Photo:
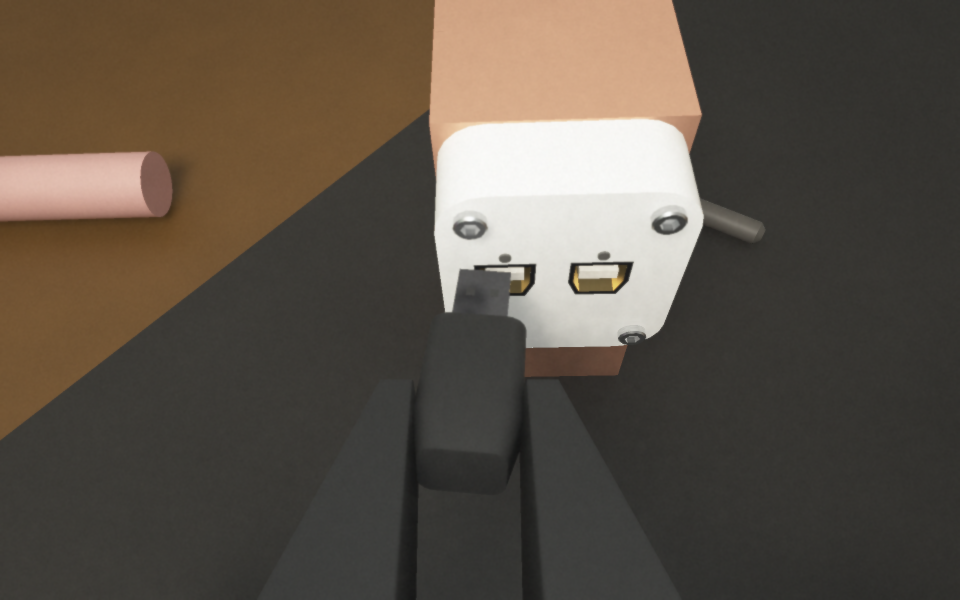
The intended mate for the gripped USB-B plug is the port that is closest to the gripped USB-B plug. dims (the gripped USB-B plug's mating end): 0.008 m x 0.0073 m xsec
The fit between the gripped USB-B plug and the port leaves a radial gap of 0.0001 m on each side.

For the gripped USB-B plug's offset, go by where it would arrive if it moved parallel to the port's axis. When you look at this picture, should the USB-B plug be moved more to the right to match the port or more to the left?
right
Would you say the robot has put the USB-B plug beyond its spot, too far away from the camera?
No
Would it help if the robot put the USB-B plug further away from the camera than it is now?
Yes
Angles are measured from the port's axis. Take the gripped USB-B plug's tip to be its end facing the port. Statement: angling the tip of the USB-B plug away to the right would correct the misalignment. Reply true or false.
false
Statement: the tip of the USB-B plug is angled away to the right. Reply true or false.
true
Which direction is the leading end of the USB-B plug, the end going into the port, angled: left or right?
right
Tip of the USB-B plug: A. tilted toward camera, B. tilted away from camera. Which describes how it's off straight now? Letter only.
B
